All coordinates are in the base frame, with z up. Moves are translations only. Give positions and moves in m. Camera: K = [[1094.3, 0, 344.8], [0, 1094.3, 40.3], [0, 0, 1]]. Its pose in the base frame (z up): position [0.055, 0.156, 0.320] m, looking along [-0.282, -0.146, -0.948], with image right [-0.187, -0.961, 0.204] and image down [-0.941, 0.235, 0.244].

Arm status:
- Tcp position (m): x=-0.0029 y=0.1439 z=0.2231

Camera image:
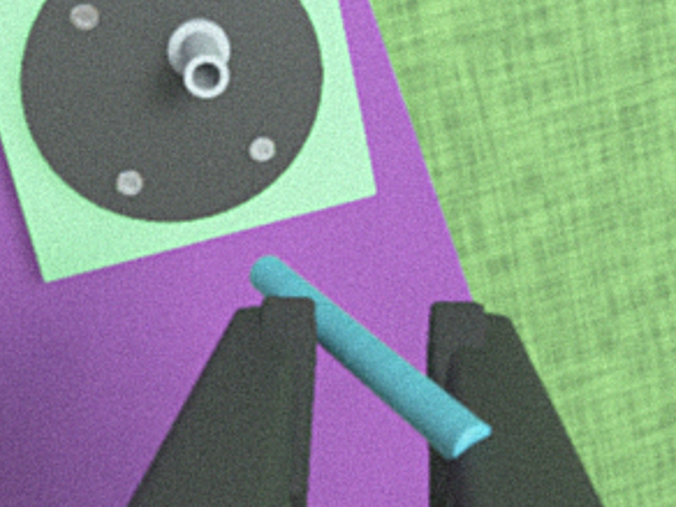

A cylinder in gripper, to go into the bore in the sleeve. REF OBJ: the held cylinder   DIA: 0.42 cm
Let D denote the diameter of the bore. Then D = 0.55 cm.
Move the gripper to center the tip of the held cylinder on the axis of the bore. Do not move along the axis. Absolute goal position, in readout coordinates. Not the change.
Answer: x=-0.0023 y=0.1437 z=0.2231
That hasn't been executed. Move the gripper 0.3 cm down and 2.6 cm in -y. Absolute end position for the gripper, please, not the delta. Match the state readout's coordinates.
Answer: x=-0.0029 y=0.1179 z=0.2201
